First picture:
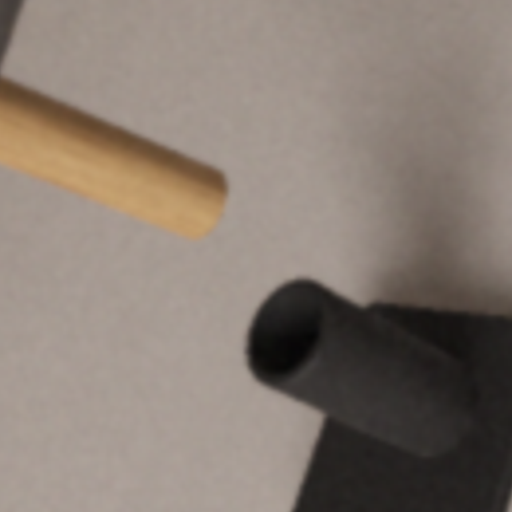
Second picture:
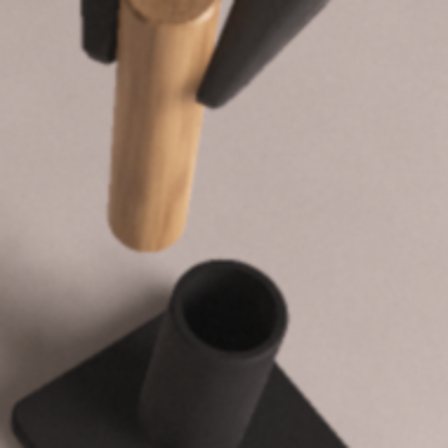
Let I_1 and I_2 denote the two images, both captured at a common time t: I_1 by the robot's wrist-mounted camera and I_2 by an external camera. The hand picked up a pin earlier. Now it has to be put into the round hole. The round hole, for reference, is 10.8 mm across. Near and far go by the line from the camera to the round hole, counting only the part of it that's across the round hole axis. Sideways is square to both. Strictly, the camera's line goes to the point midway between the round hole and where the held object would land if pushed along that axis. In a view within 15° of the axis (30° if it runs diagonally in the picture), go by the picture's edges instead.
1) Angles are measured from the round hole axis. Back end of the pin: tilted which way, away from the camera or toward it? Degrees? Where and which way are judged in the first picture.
Away from the camera, 8°
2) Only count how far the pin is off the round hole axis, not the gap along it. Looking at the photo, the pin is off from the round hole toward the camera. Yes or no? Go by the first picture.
No
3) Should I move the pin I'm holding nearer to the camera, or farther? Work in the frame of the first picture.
I should move it nearer.
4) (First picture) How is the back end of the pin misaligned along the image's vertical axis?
Tilted down
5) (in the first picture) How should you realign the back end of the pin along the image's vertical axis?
Tilt it up
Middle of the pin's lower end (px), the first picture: [208, 205]
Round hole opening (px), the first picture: [285, 330]
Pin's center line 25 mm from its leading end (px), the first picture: [11, 124]
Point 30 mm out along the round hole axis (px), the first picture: [83, 226]
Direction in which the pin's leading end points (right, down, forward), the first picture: [0.85, 0.34, 0.40]
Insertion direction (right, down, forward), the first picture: [0.75, 0.41, 0.52]
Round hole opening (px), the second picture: [229, 309]
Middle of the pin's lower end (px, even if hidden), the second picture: [146, 217]
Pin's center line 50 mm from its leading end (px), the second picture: [168, 16]
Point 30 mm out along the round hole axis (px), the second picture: [277, 175]
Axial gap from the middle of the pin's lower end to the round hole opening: 11.9 mm
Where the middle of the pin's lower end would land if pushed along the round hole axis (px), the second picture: [133, 268]
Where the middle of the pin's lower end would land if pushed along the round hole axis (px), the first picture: [278, 246]
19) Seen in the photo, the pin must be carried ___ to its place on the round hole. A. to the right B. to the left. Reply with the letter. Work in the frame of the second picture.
A
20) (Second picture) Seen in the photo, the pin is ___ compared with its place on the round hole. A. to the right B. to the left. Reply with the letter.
B
